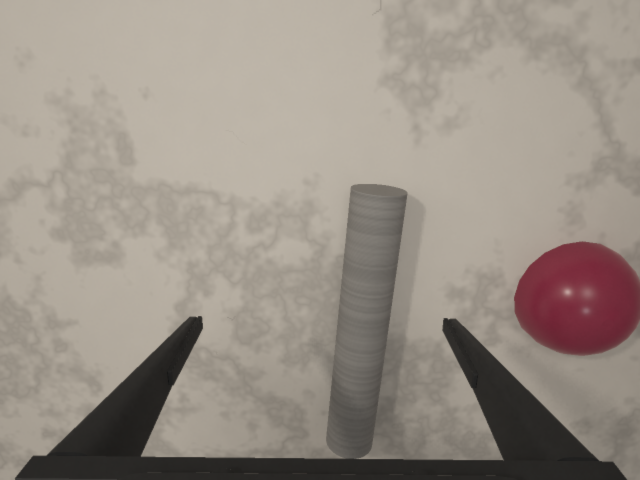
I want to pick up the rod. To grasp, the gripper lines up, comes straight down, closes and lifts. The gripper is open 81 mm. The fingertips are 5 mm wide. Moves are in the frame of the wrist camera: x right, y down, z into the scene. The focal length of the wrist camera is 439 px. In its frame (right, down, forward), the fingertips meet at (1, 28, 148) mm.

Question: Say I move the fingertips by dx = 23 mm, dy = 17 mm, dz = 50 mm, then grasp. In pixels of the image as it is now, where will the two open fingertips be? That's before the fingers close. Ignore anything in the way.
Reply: (282, 339) and (462, 341)

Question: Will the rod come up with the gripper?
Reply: No

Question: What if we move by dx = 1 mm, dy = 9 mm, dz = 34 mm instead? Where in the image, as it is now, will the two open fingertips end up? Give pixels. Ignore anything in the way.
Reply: (227, 327) and (421, 329)

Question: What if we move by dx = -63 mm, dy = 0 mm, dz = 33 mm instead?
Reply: (72, 307) and (267, 308)
